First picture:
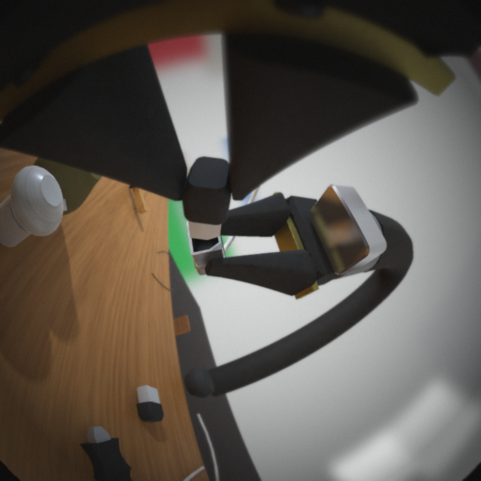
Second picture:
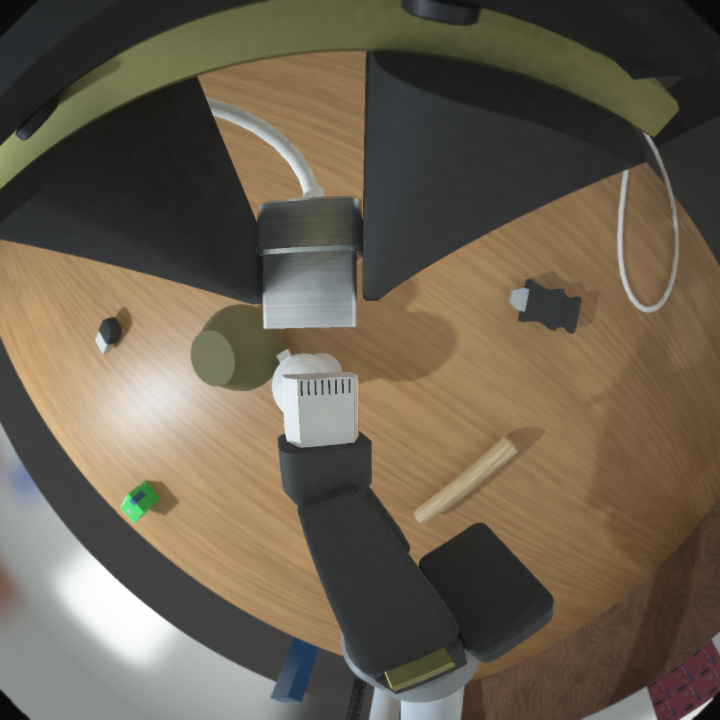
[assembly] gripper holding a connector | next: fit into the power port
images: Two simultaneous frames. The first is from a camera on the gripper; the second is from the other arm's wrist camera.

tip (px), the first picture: [207, 223]
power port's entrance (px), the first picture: [203, 234]
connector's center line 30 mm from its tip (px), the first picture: [209, 180]
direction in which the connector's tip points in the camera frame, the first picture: [-0.16, 0.47, 0.87]
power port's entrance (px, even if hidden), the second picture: [313, 324]
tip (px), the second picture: [320, 375]
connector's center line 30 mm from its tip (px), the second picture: [325, 481]
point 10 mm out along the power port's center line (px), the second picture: [315, 362]
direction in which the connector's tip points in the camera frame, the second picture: [-0.02, -1.00, -0.06]
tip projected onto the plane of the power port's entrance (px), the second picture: [318, 325]
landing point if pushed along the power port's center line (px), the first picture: [210, 235]

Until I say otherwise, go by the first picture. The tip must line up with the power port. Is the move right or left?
left

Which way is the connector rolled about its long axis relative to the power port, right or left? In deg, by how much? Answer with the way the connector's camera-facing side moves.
left, 17.4°

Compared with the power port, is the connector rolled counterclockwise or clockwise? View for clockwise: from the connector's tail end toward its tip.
clockwise

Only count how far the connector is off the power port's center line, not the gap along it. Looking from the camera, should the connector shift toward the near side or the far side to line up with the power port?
Far side

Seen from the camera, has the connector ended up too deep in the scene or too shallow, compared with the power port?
Too shallow

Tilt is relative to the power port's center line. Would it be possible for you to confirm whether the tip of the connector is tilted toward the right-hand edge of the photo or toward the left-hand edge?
It is tilted toward the left-hand edge.

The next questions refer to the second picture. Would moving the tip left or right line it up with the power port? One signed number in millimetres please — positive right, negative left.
-1.3

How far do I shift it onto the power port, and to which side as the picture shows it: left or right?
1.3 mm to the left
